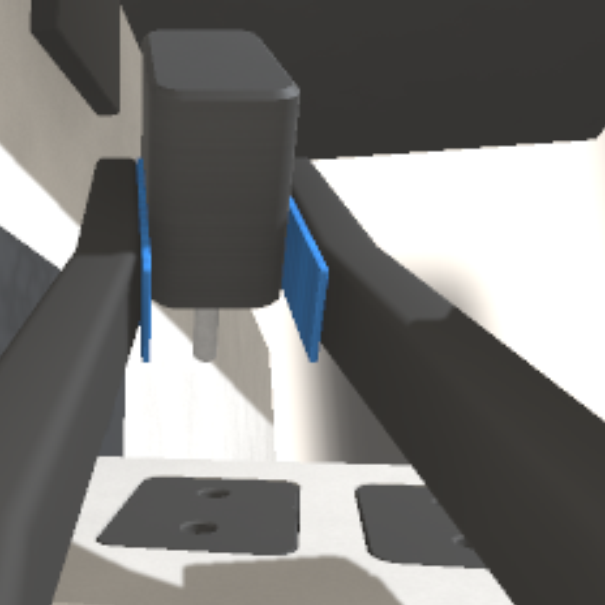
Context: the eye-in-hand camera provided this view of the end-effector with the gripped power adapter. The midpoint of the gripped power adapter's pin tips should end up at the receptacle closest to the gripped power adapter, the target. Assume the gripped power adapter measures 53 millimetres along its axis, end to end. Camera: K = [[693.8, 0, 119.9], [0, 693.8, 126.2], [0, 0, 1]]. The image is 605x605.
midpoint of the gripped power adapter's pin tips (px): (198, 323)
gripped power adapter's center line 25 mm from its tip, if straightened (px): (191, 194)
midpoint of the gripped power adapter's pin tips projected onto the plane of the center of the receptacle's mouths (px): (208, 500)
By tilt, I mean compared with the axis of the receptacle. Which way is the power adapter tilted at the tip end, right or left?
Left
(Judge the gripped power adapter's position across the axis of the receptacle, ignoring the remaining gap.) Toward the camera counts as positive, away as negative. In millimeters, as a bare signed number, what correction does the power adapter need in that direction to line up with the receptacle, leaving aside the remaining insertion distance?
4.5
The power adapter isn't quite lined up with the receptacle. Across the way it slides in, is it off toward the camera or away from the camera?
away
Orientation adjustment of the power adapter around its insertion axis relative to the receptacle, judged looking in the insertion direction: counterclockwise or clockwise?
clockwise
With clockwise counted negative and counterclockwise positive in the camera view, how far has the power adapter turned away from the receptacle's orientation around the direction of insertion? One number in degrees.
+14°
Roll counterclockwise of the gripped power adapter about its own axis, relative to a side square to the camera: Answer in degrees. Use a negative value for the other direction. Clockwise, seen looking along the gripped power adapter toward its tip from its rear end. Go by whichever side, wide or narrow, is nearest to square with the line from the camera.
8
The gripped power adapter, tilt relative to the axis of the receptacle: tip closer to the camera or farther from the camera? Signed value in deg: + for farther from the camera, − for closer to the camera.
33
